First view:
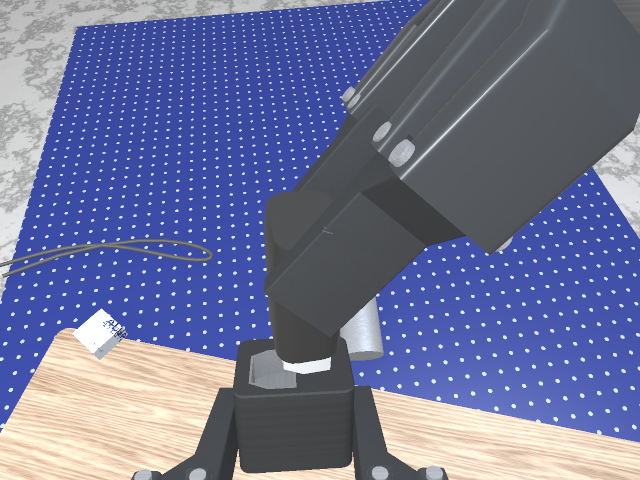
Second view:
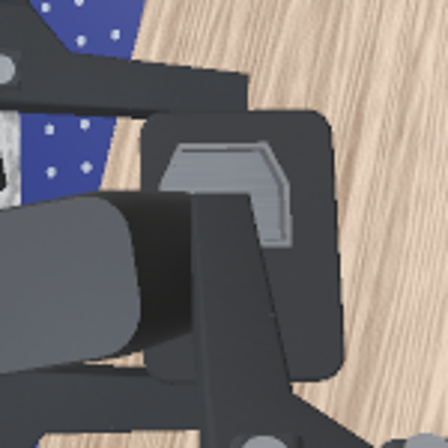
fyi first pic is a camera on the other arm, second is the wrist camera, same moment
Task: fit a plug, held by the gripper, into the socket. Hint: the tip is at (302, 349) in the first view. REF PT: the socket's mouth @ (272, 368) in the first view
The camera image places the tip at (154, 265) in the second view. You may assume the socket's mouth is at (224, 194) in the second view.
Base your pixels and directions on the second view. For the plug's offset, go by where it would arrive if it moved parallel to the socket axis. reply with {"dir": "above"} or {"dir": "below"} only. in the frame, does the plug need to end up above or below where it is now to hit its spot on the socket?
{"dir": "above"}

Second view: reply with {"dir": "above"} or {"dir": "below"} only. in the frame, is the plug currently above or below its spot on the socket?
{"dir": "below"}

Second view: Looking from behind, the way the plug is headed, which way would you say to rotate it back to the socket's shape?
Clockwise.

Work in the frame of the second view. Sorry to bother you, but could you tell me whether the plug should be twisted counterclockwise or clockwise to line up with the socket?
Clockwise

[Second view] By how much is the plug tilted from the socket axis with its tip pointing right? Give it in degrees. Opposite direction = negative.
15

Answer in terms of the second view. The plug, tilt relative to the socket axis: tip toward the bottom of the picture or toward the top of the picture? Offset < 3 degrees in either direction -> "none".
none

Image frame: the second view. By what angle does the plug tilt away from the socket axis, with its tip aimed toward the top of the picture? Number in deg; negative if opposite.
1
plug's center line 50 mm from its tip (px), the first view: (304, 219)
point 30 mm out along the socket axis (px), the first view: (268, 291)
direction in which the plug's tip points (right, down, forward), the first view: [-0.03, 0.77, 0.64]
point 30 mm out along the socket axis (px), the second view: (236, 188)
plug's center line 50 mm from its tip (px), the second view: (37, 284)
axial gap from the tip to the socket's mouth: 16 mm
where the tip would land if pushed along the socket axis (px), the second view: (153, 263)
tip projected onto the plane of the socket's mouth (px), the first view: (303, 389)
